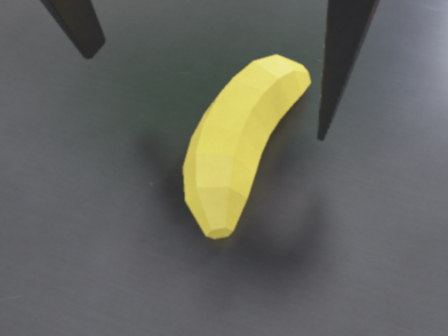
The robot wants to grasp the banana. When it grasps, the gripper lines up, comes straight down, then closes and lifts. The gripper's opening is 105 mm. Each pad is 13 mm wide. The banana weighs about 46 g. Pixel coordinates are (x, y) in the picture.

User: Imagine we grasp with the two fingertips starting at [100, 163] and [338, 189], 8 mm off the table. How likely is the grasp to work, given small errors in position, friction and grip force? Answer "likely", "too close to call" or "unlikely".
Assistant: likely
